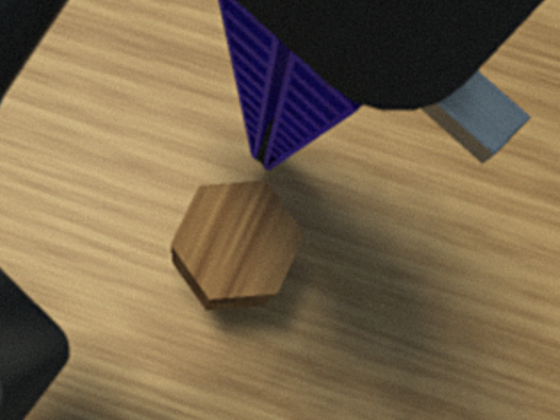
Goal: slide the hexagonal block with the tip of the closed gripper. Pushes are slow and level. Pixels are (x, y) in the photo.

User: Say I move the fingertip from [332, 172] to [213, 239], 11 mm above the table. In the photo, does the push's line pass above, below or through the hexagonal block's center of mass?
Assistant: Above it

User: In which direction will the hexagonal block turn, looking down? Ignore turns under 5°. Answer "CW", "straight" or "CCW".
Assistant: CCW
